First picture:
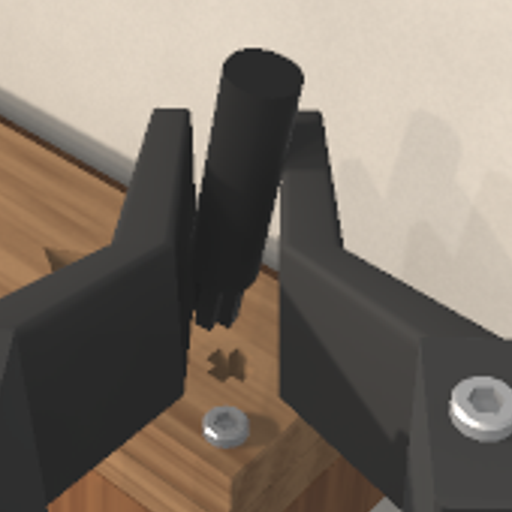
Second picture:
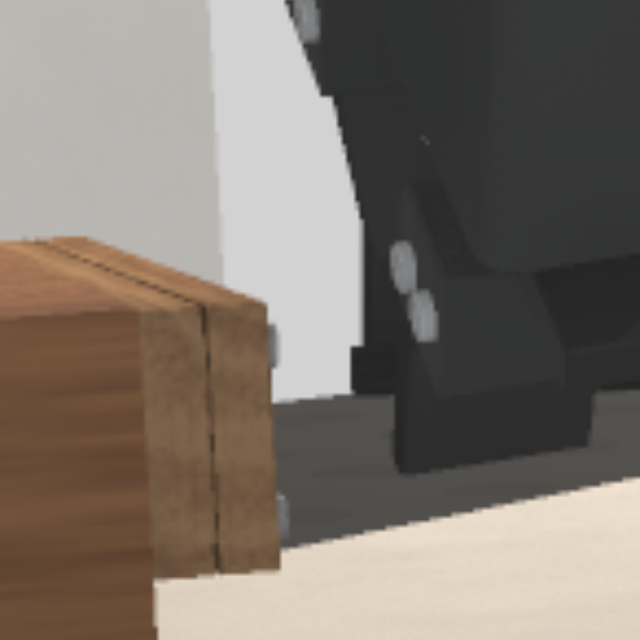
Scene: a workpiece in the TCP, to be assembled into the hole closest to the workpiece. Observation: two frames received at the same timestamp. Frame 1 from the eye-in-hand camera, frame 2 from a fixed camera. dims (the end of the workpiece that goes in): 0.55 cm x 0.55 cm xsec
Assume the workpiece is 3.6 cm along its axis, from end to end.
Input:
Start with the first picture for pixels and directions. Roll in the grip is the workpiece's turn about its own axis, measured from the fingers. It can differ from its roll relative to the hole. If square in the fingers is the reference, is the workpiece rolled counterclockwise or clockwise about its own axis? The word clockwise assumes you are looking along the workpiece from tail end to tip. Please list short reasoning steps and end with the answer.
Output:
Across its tip, its midline runs from (192, 303) to (233, 324)
Square in the fingers, that would run from (189, 310) to (236, 316)
So it's rolled about 25° clockwise
Final answer: clockwise
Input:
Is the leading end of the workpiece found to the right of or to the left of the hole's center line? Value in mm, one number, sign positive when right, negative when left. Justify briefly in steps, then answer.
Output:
Tip at (213, 313), hole at (230, 364)
Gap along the axis ≈ 11.8 mm
Pushed straight in, it lands at (210, 384)
Its miss has a component of 18.7 px left
Scale that way ≈ 8.05 px/mm
Offset = 18.7 / 8.05 = 2.3 mm
Final answer: -2.3
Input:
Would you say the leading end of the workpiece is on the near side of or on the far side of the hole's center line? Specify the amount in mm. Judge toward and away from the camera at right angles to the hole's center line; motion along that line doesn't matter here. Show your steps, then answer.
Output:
The first picture: tip at (213, 313), hole at (230, 364)
The second picture: tip at (351, 372), hole at (253, 415)
Let g be the gap along the axis, d the offset away from the first picture's camera, and s the offset to the right in the first picture
s ≈ -2.3 mm
In the first picture it looks 5.8 mm out along the axis: 0.71 g + 0.7 d + 0.01 s = 5.8
In the second picture it looks 11.7 mm out along the axis: 0.98 g - 0.13 d + 0.13 s = 11.7
Solving: g = 11.8 mm, d = -3.6 mm
Final answer: near side, 3.6 mm
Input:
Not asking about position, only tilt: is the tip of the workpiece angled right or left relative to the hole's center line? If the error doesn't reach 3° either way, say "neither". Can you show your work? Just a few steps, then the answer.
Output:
Tip at (213, 313)
30 mm back along its center line: (253, 118)
If it were straight, that would be at (220, 99)
The difference has a component of 34.1 px right
At about 9.64 px/mm, that's 34.1 / 9.64 = 3.5 mm
Its tail end leans asin(3.5 / 30) = 7° that way, so its tip points left
Final answer: left
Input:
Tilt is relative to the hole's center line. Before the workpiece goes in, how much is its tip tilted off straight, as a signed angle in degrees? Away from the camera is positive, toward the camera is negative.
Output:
+5°
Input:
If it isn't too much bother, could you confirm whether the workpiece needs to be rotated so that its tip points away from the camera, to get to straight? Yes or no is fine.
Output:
No
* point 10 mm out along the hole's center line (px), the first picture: (232, 305)
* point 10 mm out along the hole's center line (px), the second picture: (337, 409)
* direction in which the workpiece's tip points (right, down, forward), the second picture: [-1.00, 0.06, 0.00]
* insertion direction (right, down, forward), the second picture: [-0.99, 0.08, -0.14]
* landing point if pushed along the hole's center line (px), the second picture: (252, 379)
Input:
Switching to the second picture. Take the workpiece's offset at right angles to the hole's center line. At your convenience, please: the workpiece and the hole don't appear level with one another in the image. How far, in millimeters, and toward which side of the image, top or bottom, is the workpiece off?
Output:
Toward the top, 4.2 mm
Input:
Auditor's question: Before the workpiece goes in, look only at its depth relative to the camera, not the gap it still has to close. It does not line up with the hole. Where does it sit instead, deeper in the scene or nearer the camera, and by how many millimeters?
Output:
Nearer the camera, 0.9 mm
